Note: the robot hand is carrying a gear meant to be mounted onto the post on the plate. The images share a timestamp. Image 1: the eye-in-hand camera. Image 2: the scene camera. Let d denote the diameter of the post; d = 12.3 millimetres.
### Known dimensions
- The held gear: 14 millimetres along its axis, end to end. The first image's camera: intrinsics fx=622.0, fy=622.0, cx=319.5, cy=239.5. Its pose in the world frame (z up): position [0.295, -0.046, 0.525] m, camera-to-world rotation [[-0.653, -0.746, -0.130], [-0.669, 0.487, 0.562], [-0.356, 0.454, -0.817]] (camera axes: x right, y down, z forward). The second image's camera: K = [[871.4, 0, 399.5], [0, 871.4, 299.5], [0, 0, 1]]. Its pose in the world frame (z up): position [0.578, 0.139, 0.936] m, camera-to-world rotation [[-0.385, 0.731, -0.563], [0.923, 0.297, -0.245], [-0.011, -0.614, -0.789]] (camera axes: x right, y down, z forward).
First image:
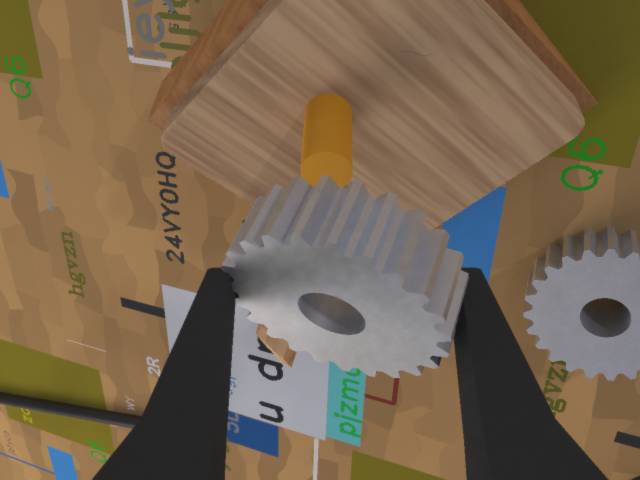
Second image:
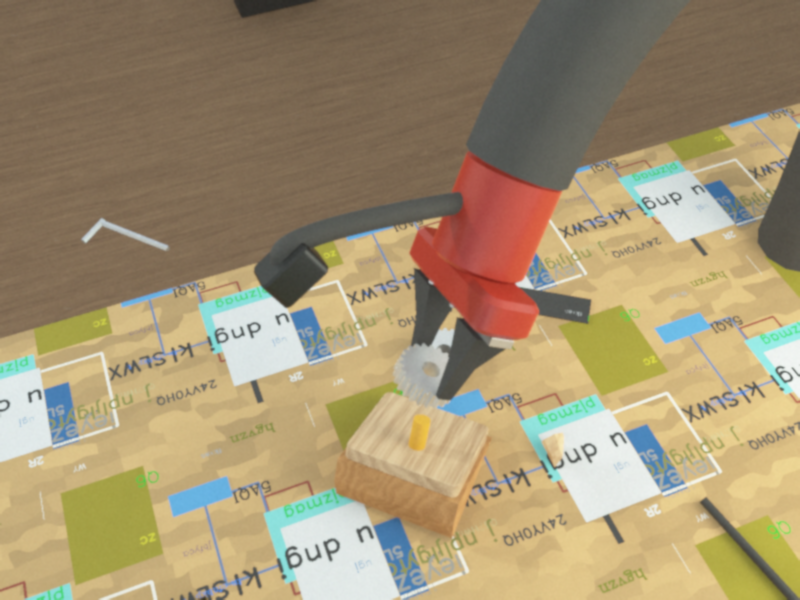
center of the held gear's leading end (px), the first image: x=354, y=257
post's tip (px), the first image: x=326, y=172
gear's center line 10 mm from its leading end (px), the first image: x=338, y=296
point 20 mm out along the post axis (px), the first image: x=324, y=234
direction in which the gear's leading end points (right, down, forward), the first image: [0.35, -0.76, 0.56]
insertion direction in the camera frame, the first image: [0.03, -0.74, 0.68]
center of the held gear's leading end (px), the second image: x=423, y=381
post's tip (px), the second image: x=422, y=419
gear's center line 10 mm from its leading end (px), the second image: x=428, y=373
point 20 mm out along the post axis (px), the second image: x=427, y=396
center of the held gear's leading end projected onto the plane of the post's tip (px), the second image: x=416, y=414
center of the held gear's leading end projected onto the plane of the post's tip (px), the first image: x=354, y=167
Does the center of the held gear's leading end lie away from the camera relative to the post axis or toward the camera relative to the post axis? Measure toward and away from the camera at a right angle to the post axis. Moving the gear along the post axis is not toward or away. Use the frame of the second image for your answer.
away
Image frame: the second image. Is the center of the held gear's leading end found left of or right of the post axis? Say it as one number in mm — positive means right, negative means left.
-4.5
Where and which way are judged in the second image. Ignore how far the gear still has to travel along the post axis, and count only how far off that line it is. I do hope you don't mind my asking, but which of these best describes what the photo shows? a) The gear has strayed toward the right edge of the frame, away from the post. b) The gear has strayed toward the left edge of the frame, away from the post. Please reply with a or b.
b
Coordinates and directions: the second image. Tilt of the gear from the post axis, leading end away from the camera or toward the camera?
away
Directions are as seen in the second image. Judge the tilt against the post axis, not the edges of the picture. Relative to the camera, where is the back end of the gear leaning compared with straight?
Toward the camera
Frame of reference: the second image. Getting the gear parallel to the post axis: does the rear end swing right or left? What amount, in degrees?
left, 14 deg
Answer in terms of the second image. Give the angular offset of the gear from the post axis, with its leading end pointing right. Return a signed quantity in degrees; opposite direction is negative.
-14
